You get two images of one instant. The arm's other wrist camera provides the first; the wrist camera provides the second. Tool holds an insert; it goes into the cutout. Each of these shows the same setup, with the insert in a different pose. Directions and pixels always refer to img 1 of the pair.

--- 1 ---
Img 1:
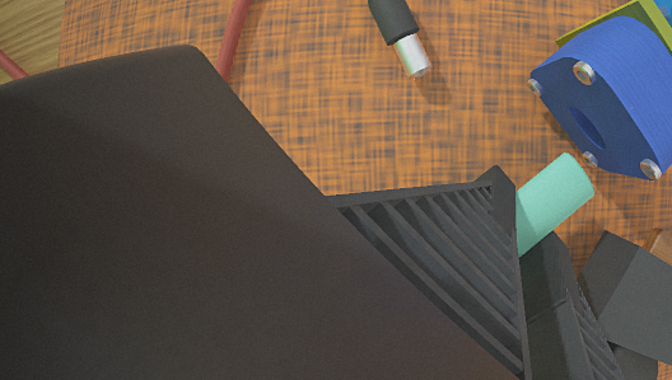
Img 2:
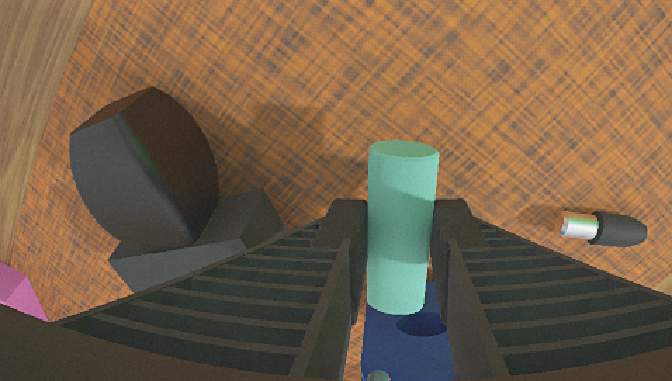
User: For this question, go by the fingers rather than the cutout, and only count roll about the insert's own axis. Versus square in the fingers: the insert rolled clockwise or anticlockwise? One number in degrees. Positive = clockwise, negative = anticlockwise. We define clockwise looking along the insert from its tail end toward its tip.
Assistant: 8
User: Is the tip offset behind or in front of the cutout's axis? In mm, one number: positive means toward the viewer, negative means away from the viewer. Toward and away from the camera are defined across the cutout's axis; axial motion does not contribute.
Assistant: -2.8
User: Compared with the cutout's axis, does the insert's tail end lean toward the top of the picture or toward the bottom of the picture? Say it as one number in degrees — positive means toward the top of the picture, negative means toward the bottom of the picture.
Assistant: 3
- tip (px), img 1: x=580, y=173
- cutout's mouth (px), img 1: x=587, y=128

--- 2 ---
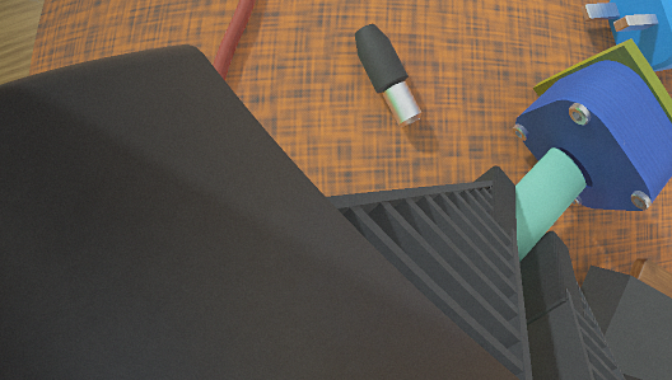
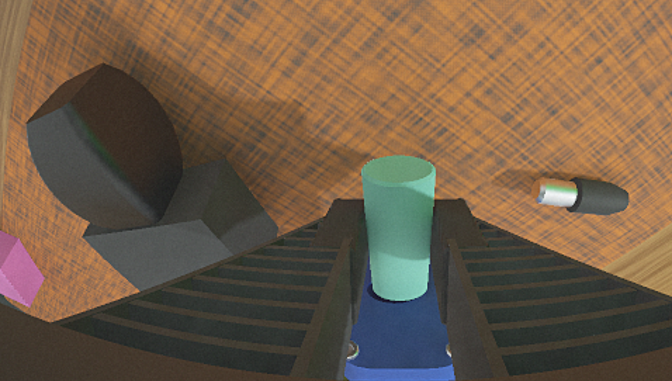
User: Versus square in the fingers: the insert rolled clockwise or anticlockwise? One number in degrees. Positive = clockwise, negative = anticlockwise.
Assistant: 0
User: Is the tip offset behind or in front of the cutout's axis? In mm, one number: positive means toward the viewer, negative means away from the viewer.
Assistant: 1.0
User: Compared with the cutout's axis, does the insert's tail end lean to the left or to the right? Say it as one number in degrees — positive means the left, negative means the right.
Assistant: -1
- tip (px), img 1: x=569, y=166
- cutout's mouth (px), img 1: x=574, y=167

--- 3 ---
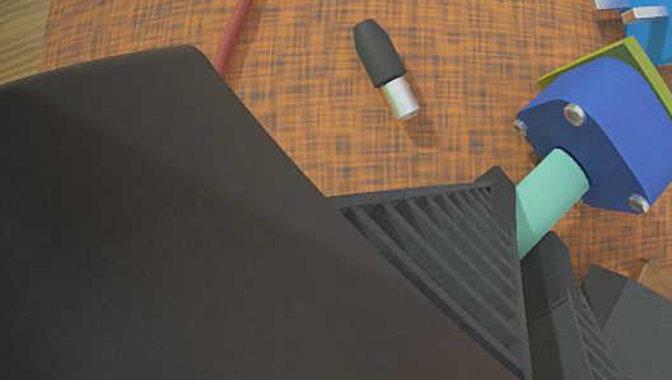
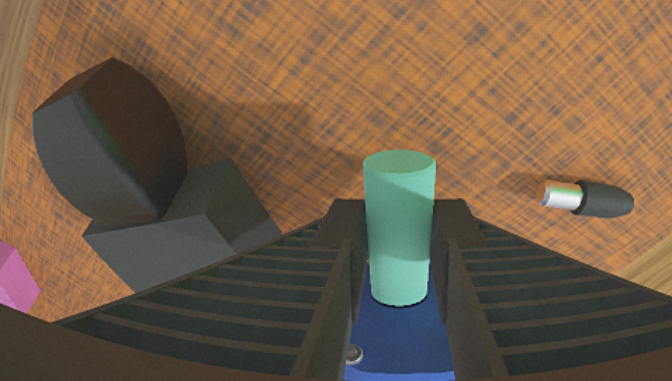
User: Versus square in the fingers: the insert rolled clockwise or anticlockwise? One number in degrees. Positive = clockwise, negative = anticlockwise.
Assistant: 0
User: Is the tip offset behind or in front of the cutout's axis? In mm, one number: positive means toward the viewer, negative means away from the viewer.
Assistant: 0.0
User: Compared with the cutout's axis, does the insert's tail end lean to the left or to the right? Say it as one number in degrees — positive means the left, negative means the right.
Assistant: 0
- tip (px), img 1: x=573, y=167
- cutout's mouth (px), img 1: x=574, y=166

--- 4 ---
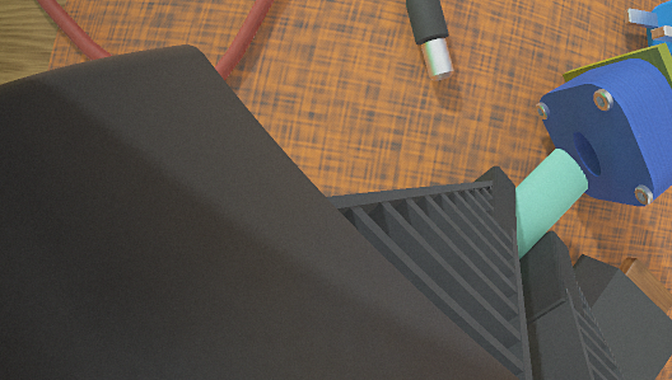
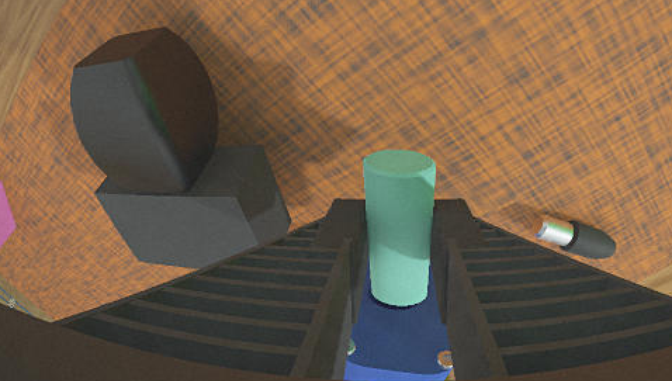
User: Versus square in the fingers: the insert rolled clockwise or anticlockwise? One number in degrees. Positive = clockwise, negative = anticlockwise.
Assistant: 6
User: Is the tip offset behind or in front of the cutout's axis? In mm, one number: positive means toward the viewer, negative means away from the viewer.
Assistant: 4.8
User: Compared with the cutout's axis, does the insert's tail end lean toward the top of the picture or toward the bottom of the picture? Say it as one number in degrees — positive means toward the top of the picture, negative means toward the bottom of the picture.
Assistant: -10
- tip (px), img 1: x=573, y=167
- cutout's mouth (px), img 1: x=586, y=154
